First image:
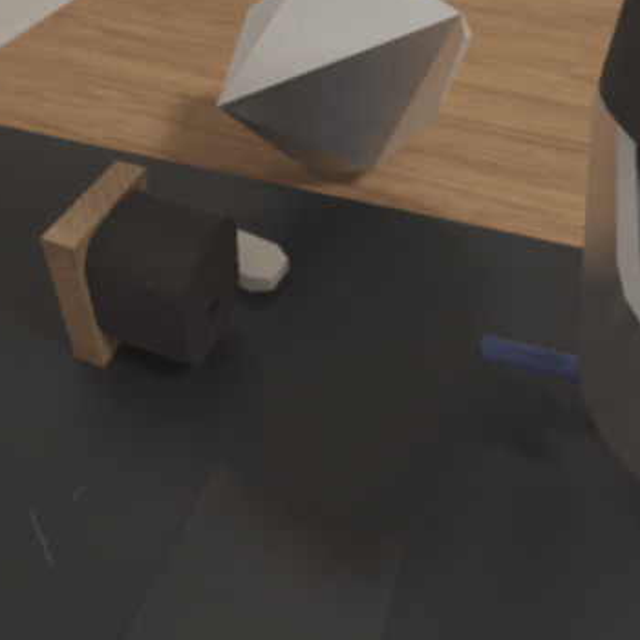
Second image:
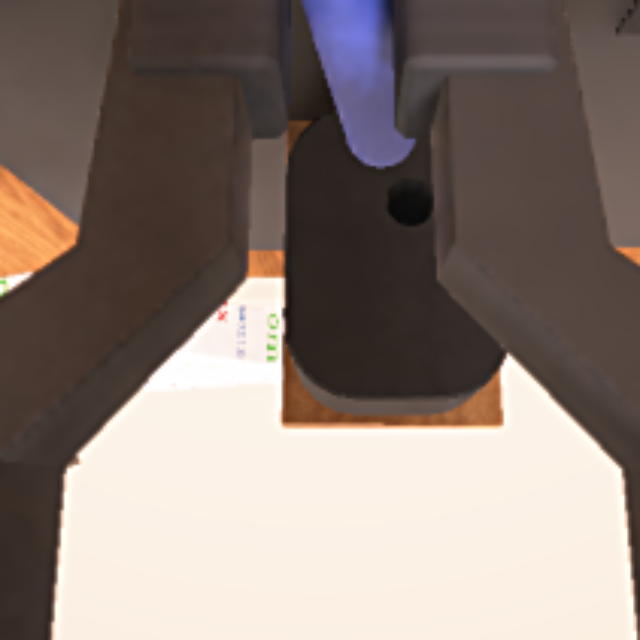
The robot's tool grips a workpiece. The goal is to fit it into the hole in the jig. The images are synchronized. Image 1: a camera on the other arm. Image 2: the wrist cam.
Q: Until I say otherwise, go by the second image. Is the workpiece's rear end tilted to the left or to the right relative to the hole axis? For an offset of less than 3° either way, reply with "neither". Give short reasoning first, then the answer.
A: Leading end at [381, 135]
20 mm back along its center line: [362, 52]
If it were straight, that would be at [390, 56]
The difference has a component of 27.9 px to the left
At about 13.84 px/mm, that's 27.9 / 13.84 = 2.0 mm
Its rear end leans asin(2.0 / 20) = 6° that way, so its leading end points to the right
Answer: Left
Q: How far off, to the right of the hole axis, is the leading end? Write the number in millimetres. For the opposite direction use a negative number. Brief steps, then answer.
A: Leading end at [381, 135], hole at [409, 201]
Gap along the axis ≈ 72.8 mm
Pushed straight in, it lands at [366, 280]
Its miss has a component of 45.6 px to the left
Scale that way ≈ 6.85 px/mm
Offset = 45.6 / 6.85 = 6.7 mm
Answer: -6.7
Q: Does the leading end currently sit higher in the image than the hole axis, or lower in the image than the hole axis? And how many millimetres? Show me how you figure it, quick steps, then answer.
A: Leading end at [381, 135], hole at [409, 201]
Gap along the axis ≈ 72.8 mm
Pushed straight in, it lands at [366, 280]
Its miss has a component of 78.6 px toward the bottom of the picture
Scale that way ≈ 7.0 px/mm
Offset = 78.6 / 7.0 = 11.2 mm
Answer: Lower, 11.2 mm
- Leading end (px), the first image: [480, 346]
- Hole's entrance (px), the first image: [212, 310]
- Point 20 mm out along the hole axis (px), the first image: [277, 331]
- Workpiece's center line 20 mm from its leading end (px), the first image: [563, 366]
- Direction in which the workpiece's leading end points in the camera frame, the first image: [-0.96, -0.18, 0.20]
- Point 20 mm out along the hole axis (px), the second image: [417, 166]
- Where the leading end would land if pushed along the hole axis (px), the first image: [220, 267]
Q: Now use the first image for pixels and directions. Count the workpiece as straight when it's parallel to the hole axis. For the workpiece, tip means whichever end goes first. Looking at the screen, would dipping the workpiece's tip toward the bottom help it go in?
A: No
